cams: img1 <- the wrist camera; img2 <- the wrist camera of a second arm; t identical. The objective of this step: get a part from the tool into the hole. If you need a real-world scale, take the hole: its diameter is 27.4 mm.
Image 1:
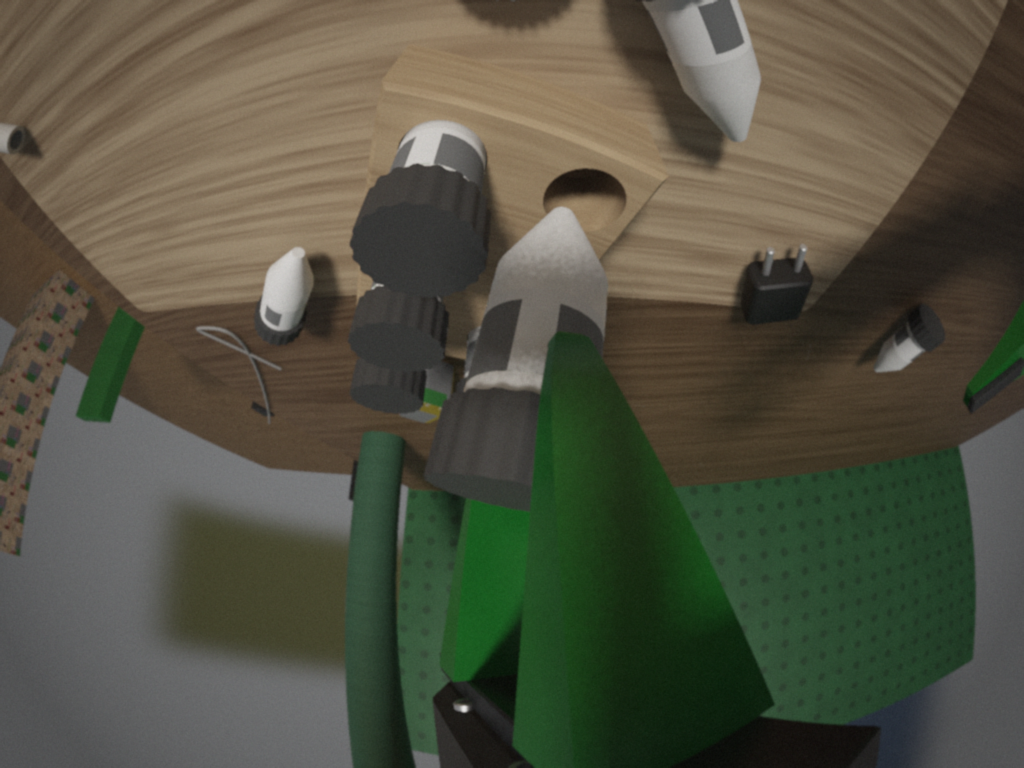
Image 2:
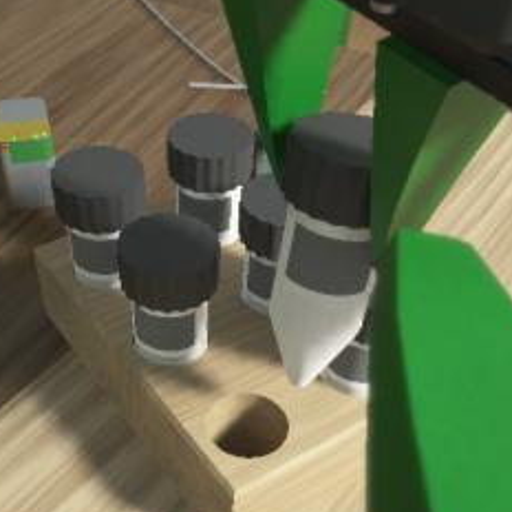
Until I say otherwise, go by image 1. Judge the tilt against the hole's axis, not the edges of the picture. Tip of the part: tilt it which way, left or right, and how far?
9° to the left
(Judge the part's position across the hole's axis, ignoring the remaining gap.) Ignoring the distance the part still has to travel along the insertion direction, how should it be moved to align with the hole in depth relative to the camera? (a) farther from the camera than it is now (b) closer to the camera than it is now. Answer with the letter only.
a
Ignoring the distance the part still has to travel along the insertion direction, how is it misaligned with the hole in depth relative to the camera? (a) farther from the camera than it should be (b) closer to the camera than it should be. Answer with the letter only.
b
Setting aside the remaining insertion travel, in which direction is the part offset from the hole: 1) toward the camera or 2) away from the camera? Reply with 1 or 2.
1
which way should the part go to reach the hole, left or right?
right
